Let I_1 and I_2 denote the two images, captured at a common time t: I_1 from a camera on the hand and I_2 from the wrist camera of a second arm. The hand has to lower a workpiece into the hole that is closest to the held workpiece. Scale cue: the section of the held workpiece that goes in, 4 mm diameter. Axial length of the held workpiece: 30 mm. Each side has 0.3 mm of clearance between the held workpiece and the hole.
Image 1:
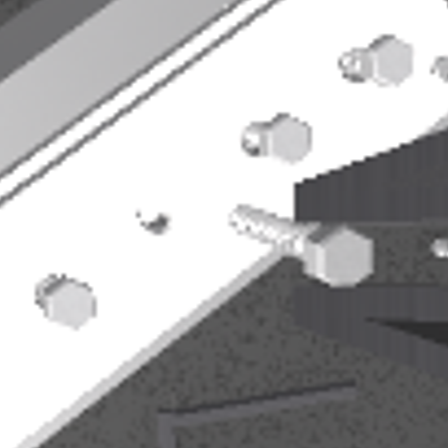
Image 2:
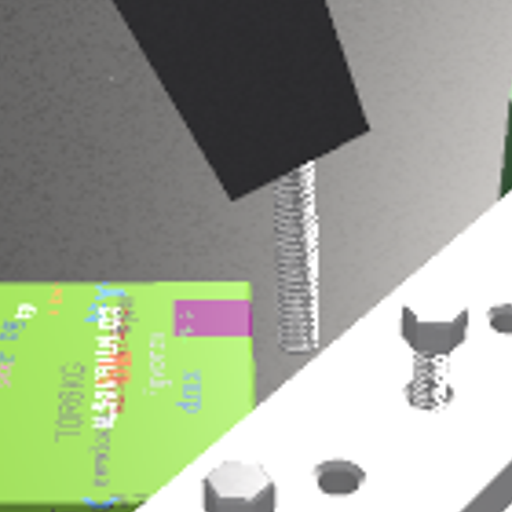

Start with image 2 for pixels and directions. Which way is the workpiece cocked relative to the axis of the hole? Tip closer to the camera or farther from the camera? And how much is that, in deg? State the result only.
closer, 1°

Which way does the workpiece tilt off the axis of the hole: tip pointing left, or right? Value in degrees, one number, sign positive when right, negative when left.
2

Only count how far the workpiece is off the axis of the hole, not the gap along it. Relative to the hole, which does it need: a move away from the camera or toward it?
away

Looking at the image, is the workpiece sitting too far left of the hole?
Yes

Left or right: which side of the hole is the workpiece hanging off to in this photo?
left
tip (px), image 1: (242, 218)
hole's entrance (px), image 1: (158, 212)
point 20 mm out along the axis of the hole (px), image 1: (203, 229)
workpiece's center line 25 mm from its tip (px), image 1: (327, 251)
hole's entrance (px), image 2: (338, 477)
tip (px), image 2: (298, 344)
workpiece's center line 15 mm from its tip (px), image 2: (294, 207)
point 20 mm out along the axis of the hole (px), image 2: (345, 320)
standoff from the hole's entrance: 19.1 mm
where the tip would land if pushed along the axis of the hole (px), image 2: (294, 494)
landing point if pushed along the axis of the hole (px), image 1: (195, 203)

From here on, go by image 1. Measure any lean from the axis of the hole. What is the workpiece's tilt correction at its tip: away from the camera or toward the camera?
The tip needs 2° away from the camera.

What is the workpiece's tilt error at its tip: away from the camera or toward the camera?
The tip is off by 2° toward the camera.

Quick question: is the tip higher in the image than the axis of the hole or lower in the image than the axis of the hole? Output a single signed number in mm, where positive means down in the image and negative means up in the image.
-2.8

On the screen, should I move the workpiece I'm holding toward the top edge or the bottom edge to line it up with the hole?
bottom

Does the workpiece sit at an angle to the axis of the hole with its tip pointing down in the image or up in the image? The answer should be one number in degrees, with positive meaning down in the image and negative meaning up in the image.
-1

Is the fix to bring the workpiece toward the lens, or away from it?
Toward the lens, 4.7 mm.
